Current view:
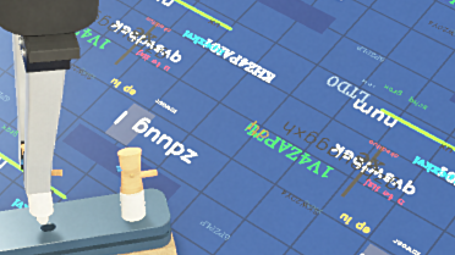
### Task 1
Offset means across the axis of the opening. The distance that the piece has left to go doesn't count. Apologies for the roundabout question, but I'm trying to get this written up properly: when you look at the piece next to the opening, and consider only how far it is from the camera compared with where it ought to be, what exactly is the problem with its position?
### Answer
It's too far from the camera
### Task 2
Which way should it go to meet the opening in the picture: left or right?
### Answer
Right
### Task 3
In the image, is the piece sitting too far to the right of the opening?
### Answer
No
